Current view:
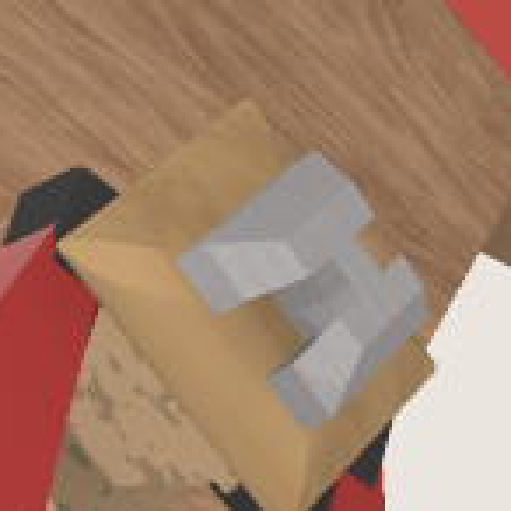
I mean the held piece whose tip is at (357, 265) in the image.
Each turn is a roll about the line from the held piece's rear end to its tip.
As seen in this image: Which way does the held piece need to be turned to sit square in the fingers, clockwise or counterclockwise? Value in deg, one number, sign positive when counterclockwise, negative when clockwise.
25
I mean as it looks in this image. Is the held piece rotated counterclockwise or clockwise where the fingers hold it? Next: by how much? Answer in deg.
25° clockwise
